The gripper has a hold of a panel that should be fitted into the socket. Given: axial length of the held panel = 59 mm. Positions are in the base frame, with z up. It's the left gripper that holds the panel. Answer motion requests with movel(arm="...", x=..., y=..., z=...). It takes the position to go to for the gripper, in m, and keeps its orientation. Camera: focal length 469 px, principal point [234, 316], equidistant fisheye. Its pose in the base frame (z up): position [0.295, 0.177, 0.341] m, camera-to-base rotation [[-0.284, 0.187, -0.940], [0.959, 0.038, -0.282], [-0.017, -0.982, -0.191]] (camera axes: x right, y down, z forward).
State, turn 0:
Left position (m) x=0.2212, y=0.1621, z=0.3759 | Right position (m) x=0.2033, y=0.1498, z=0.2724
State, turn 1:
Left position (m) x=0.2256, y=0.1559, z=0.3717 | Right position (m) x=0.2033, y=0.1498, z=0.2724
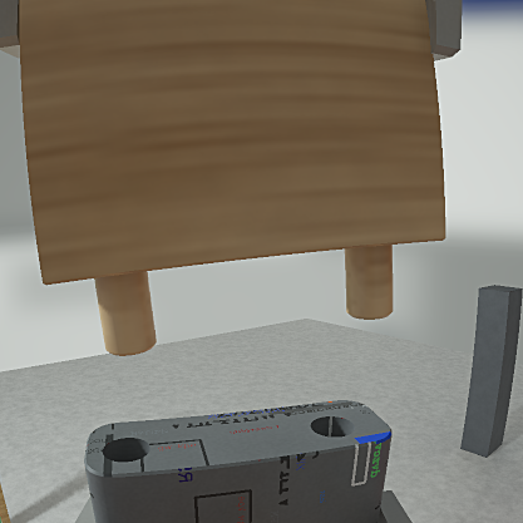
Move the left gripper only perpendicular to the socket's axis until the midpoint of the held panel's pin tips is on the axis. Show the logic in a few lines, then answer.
Now at x=0.2256, y=0.1559, z=0.3717
Move by x=-0.0043, y=-0.0057, z=0.0004
x: 0.2256 - 0.0043 = 0.2213
y: 0.1559 - 0.0057 = 0.1502
z: 0.3717 + 0.0004 = 0.3721
So: movel(arm="left", x=0.2213, y=0.1502, z=0.3721)
